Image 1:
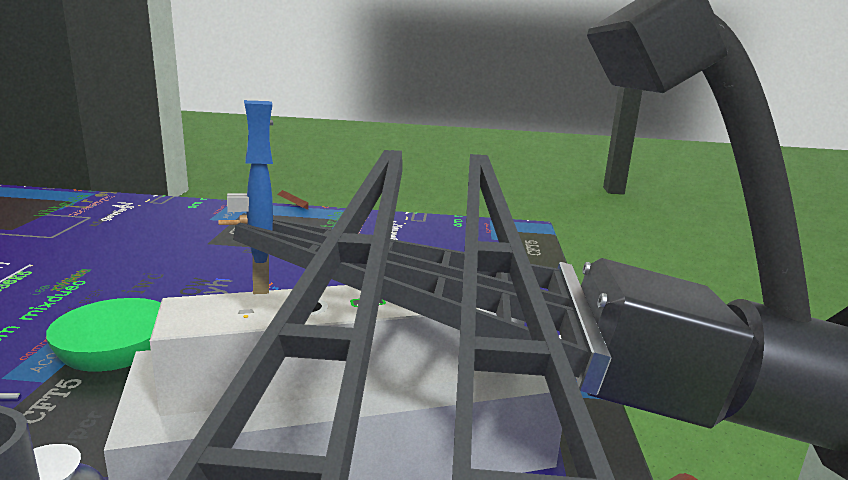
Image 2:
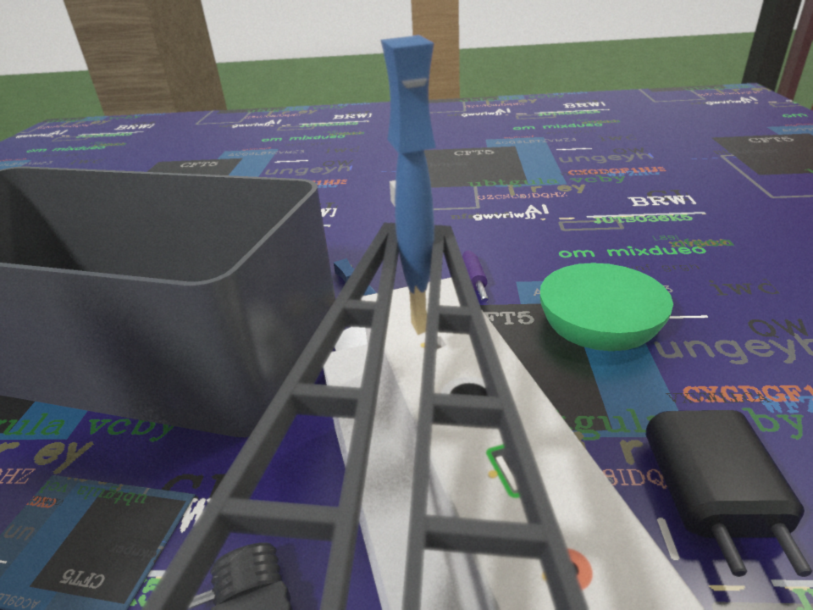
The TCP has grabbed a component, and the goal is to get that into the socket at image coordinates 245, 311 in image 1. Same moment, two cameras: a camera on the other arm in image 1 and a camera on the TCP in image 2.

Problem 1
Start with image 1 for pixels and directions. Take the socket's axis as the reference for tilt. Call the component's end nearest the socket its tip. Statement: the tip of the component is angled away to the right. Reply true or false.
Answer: false

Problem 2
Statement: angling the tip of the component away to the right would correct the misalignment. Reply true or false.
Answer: true

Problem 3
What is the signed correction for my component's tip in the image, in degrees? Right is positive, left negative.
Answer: 2°

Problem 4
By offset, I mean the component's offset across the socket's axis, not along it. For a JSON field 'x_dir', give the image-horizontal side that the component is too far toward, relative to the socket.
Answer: right

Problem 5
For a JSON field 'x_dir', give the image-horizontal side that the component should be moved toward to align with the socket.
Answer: left

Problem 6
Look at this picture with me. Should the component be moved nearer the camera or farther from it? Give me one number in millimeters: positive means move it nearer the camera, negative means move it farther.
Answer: -7.5 mm

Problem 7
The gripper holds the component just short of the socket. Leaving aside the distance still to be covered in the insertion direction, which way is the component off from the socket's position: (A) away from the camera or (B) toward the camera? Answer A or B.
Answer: B

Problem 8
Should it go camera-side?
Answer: No.
